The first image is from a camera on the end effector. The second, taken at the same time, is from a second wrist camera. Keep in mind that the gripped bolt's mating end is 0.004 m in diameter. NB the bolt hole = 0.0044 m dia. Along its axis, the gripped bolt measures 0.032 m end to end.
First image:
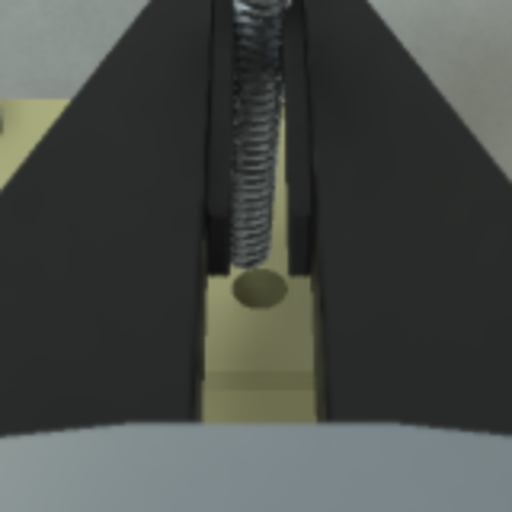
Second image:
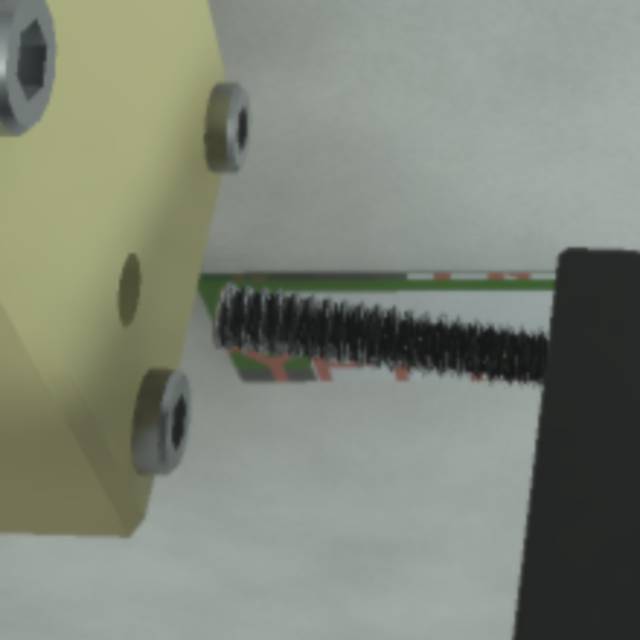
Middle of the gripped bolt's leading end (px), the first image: [244, 251]
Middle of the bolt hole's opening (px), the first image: [259, 288]
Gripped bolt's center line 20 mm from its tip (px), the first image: [257, 54]
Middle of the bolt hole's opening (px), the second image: [129, 289]
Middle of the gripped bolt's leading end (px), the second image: [220, 315]
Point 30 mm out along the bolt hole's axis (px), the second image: [626, 309]
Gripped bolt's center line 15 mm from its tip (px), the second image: [473, 350]
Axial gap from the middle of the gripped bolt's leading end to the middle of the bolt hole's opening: 6 mm
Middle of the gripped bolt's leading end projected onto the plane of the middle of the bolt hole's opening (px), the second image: [117, 311]
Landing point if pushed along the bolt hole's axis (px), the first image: [245, 308]

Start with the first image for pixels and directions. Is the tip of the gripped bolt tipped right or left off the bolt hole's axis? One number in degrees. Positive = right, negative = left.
-3

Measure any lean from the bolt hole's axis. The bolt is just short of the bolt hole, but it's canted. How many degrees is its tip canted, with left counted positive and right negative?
+3°

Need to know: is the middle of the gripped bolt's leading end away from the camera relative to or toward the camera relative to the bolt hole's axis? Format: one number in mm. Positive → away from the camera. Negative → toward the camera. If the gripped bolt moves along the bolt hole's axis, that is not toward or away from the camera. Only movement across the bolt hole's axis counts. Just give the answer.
-2

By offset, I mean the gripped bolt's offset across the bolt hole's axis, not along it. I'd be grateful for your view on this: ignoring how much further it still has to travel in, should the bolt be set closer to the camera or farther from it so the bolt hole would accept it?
farther

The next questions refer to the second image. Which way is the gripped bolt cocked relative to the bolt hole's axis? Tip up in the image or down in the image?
Up

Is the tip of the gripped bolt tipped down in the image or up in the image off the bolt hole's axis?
Up
